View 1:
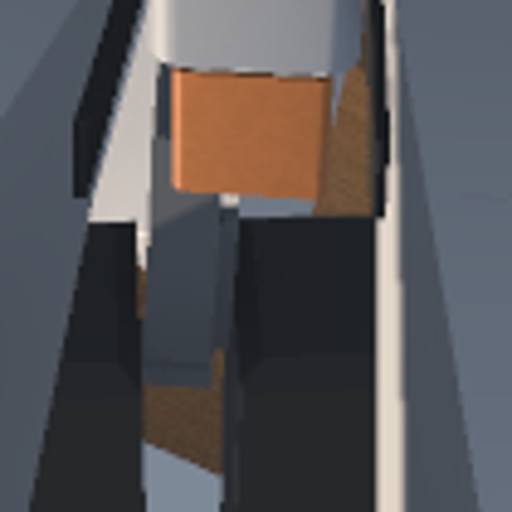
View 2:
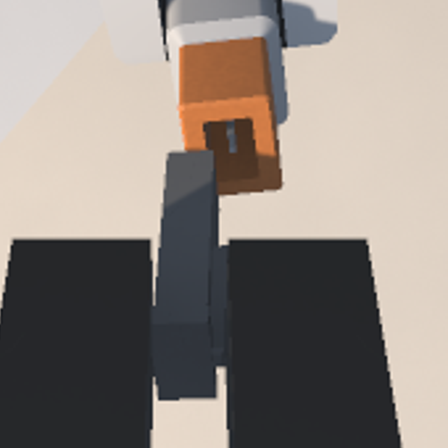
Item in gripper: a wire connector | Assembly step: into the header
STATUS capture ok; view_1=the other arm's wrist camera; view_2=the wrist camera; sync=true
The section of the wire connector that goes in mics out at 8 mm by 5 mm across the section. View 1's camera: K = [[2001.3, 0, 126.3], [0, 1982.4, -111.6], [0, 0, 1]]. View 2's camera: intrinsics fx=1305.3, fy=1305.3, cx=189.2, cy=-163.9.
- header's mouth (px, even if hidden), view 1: [254, 129]
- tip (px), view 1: [191, 97]
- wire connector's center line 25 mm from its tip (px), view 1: [177, 335]
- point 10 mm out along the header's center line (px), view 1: [251, 229]
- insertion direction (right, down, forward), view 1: [-0.02, -0.79, -0.62]
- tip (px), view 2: [193, 179]
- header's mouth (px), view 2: [231, 150]
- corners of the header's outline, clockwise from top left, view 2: [202, 122], [251, 117], [260, 177], [211, 182]
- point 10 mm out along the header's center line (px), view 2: [234, 215]
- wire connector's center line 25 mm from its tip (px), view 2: [183, 359]
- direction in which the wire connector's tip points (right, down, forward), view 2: [0.04, -0.42, 0.91]
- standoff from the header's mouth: 0 mm
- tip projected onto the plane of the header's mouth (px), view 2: [193, 176]
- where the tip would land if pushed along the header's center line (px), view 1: [191, 93]
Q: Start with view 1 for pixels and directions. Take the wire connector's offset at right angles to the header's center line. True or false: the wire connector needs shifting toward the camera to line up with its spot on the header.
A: True
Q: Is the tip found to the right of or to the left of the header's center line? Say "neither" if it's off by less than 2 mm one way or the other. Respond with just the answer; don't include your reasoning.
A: left
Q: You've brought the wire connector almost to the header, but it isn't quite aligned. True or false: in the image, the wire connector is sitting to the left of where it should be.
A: True
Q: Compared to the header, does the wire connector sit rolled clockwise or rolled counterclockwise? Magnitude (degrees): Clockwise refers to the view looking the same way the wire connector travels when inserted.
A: clockwise, 2°
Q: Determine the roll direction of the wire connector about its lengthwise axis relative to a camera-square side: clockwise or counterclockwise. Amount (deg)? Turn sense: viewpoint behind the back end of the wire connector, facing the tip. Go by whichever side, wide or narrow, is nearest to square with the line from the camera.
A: 0°
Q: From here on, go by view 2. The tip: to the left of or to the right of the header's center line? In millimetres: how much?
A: left, 4 mm
